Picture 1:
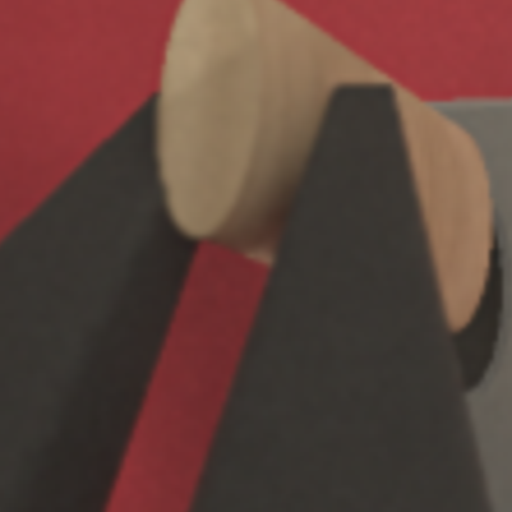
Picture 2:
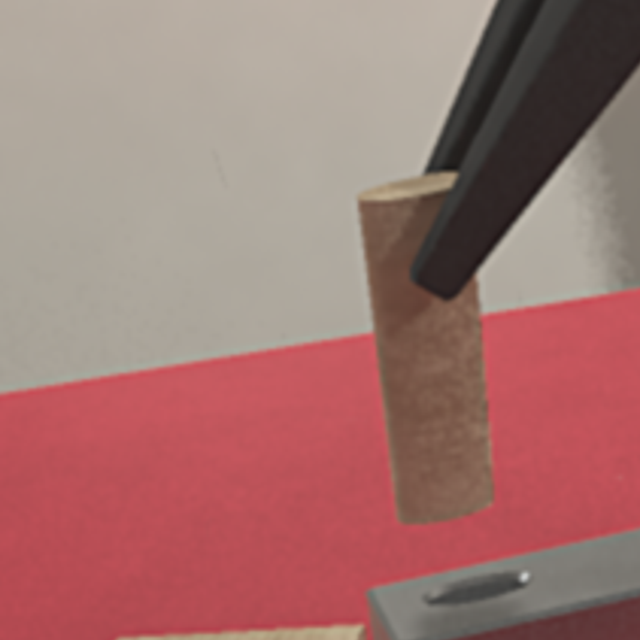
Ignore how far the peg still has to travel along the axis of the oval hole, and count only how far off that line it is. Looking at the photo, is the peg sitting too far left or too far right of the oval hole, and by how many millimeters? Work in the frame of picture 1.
Too far right, 0.6 mm

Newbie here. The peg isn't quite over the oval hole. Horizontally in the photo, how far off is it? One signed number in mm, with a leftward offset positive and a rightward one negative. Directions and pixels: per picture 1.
-0.6 mm

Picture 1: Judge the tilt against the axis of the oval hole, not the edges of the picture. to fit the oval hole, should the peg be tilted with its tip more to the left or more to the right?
left

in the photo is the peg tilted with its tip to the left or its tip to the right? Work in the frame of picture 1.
right

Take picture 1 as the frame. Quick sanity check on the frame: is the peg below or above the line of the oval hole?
Above

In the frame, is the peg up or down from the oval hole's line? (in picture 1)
It's up from the line in the frame.

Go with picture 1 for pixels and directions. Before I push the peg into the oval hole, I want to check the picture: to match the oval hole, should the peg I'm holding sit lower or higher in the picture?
lower
